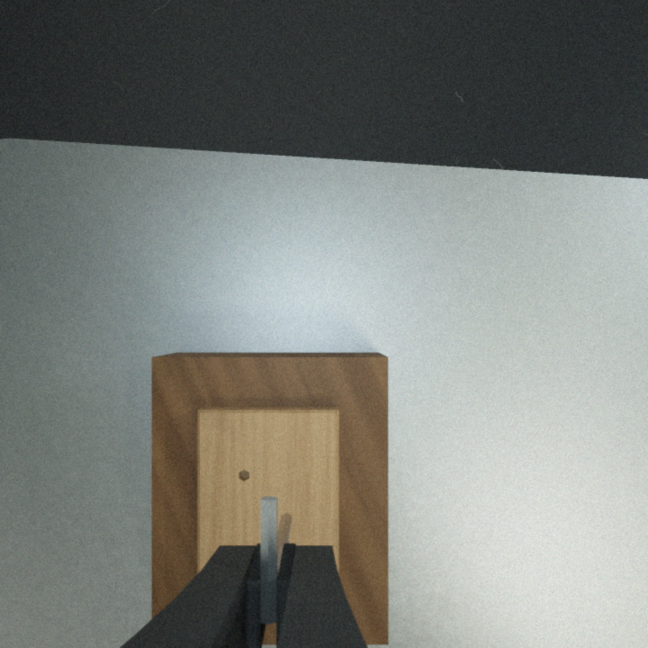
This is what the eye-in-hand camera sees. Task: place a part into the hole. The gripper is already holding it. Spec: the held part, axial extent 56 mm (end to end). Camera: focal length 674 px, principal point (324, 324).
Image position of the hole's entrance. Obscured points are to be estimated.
(244, 475)
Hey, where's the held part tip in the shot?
(286, 518)
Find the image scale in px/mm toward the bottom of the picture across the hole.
3.3
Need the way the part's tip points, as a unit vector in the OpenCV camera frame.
[0.00, 0.00, 1.00]
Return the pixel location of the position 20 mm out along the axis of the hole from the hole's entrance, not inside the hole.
(235, 491)
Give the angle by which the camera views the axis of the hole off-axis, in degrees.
14°
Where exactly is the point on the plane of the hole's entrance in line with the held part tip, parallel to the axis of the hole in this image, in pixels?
(293, 484)
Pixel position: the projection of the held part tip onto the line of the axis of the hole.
(226, 508)
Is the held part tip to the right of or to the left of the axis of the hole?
right
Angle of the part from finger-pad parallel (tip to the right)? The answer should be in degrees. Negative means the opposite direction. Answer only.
0
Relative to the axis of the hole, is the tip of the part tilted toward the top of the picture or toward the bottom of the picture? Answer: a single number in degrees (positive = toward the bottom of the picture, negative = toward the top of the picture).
0
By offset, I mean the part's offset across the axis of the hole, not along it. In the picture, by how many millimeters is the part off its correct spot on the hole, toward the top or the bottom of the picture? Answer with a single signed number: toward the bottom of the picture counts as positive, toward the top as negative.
+2.6 mm
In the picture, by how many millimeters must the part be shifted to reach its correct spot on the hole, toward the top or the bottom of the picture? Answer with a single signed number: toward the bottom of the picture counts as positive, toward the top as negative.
-2.6 mm
